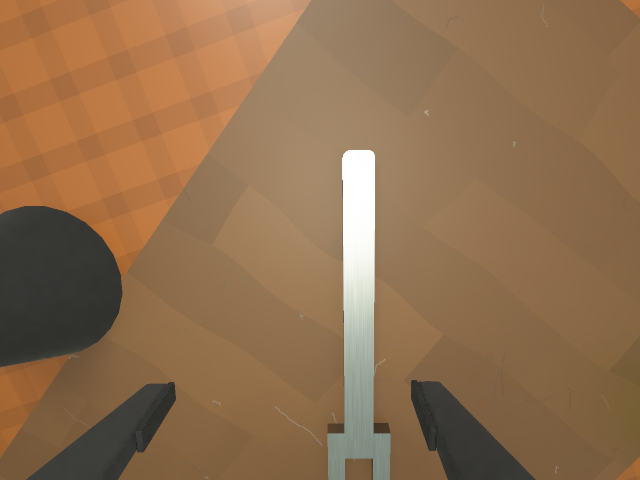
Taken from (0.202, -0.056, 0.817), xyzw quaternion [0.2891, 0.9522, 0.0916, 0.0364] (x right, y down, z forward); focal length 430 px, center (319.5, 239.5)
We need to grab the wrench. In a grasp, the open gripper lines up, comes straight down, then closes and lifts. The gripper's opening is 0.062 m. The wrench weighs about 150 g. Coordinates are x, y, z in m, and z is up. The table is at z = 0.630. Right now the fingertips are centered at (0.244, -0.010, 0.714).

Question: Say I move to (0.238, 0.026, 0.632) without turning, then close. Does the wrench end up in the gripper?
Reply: Yes

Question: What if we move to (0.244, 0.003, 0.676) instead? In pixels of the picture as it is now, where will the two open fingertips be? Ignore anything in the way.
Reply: (234, 360) and (409, 358)

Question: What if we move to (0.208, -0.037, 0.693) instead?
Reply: (239, 221) and (452, 218)

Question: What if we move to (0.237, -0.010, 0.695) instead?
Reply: (214, 345) and (417, 343)

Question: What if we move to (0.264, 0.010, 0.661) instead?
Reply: (211, 383) and (366, 382)

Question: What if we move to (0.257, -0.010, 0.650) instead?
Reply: (202, 323) and (352, 322)

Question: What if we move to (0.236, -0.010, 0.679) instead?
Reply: (229, 323) and (410, 321)

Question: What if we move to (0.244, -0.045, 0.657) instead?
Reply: (172, 241) and (334, 239)
